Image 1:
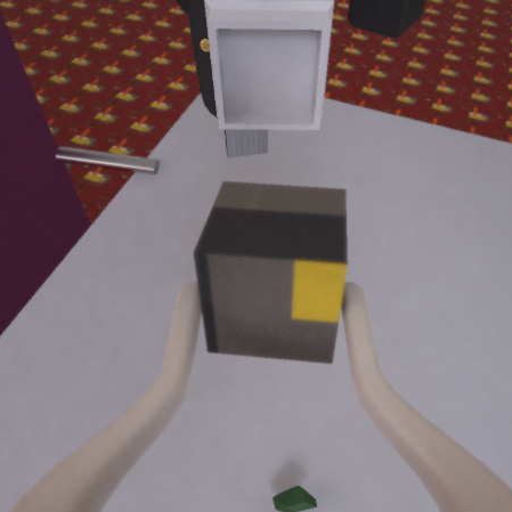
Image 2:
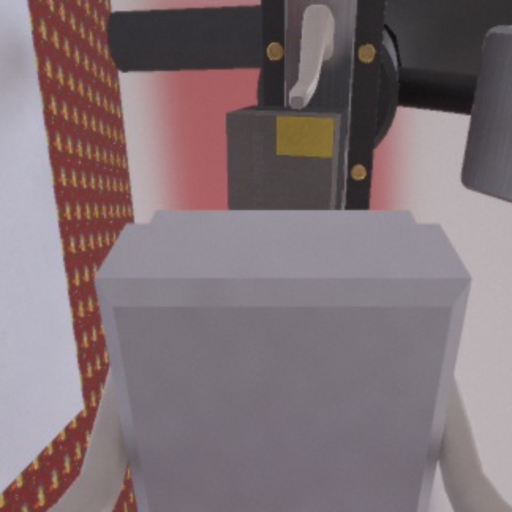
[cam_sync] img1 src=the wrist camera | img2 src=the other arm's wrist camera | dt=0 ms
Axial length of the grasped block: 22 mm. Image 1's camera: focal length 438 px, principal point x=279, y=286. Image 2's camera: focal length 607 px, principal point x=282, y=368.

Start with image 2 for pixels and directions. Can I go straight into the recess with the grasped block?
No. Swing the grasped block's tail end 12 degrees left and 6 degrees toward the camera, pivoting on its leading end. Shift the grasped block 3 mm away from the camera. Then guide it straight in.
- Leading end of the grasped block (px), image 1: x=282, y=235
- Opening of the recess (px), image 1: x=269, y=80
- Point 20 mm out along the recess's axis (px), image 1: x=268, y=122
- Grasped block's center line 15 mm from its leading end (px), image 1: x=274, y=284
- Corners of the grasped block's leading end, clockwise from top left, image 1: x=223, y=180, x=345, y=188, x=333, y=282, x=230, y=274
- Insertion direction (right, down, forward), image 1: [-0.01, -0.80, 0.60]
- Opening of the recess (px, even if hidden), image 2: x=282, y=321
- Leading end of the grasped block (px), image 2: x=278, y=173
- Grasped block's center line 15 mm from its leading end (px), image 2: x=292, y=162
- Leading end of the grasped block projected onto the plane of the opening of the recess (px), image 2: x=276, y=299
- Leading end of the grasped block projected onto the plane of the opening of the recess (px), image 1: x=280, y=84
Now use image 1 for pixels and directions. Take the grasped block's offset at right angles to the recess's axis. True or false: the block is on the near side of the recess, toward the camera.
False
